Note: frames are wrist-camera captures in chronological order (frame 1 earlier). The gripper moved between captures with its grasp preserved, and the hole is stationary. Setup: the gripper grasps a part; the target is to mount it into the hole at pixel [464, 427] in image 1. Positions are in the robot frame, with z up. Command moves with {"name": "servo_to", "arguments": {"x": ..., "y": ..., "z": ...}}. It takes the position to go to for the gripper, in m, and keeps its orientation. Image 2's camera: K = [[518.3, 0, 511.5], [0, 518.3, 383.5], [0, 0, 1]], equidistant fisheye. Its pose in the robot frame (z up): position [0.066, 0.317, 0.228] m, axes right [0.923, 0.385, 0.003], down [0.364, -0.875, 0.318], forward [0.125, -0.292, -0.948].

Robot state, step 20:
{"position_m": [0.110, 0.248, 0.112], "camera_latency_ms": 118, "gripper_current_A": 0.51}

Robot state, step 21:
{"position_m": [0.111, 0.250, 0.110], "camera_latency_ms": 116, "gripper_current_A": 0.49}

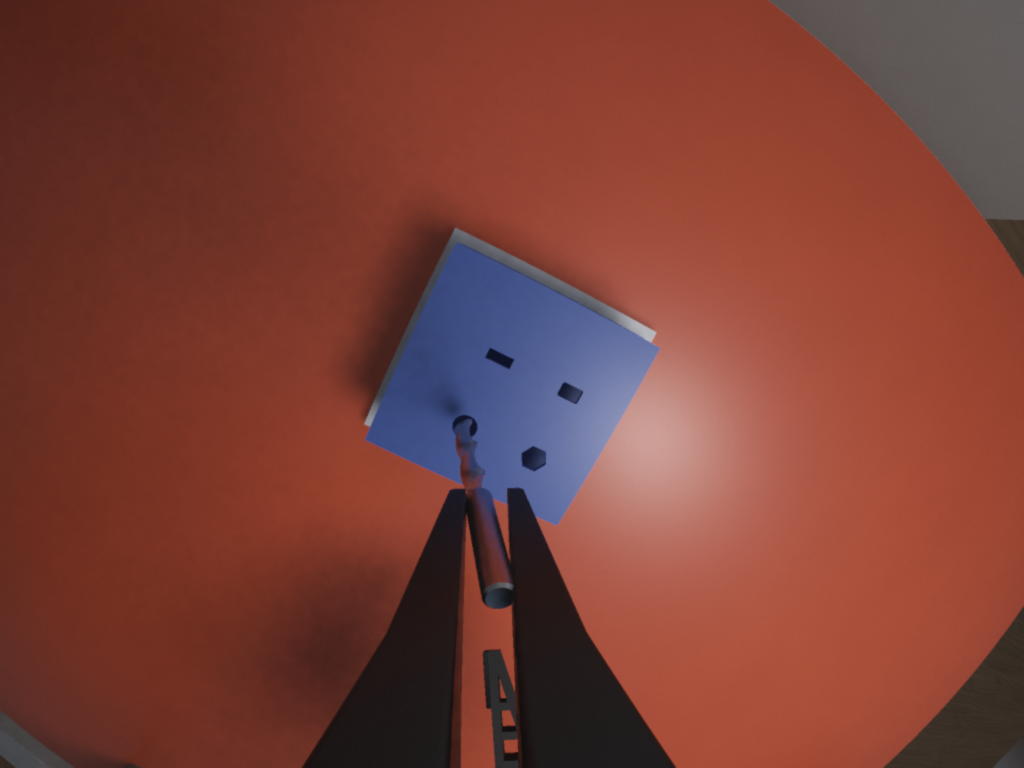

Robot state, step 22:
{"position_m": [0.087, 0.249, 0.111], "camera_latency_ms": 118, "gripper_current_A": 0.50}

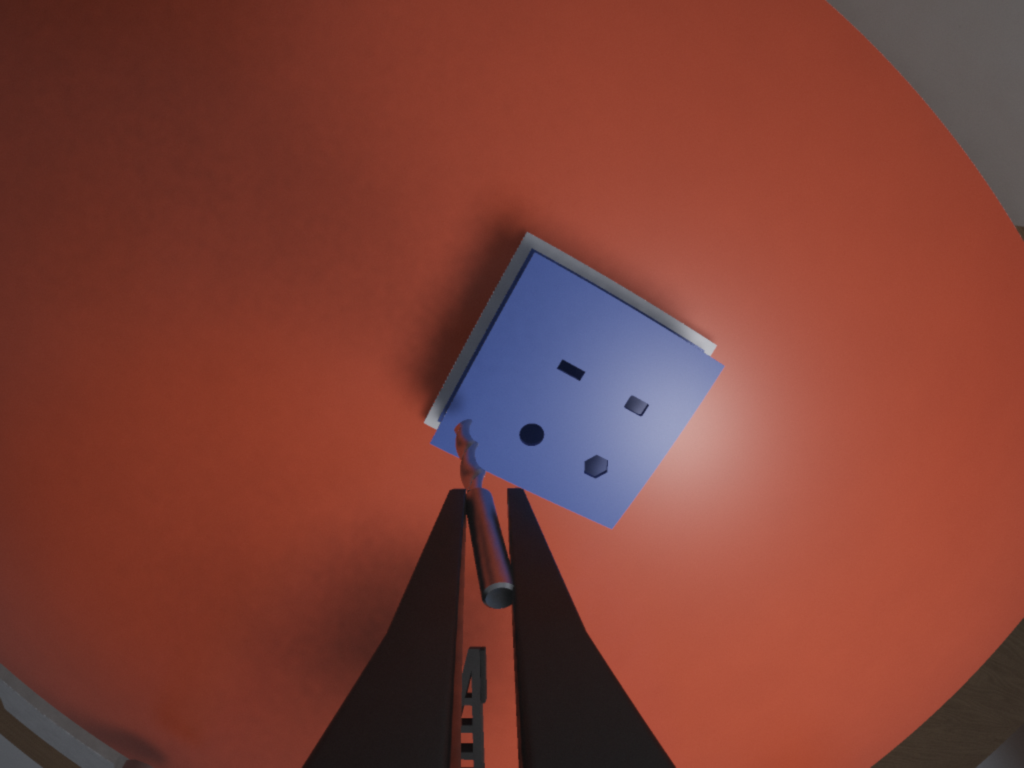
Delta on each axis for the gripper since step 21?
[-0.024, -0.001, 0.001]

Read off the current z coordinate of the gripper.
0.111 m

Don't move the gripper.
{"name": "servo_to", "arguments": {"x": 0.087, "y": 0.249, "z": 0.111}}
